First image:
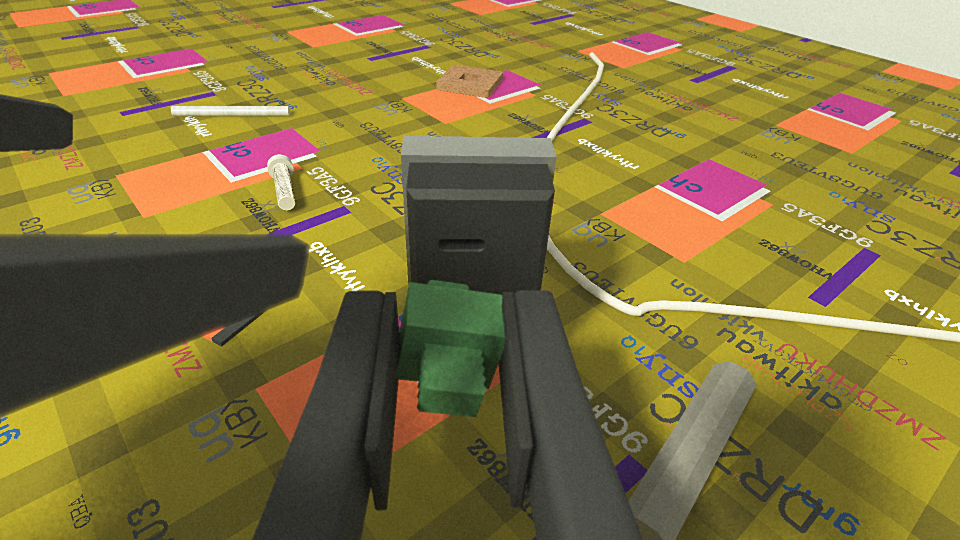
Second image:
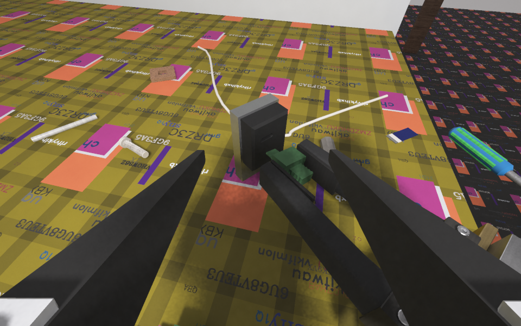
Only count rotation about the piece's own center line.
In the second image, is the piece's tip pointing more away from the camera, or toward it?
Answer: Away
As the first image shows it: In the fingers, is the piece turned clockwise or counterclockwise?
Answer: Clockwise
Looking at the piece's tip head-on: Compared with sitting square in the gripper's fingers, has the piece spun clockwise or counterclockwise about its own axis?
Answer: Counterclockwise
